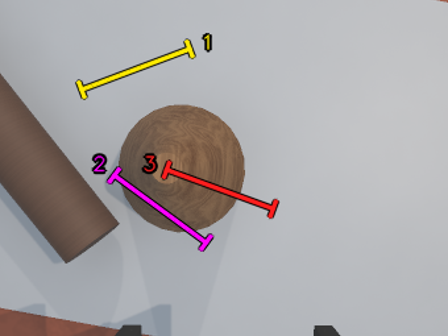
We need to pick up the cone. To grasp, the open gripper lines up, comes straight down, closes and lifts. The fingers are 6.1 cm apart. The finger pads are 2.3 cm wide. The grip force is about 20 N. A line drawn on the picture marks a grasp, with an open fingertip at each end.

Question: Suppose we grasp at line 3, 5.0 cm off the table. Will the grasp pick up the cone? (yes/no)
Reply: no
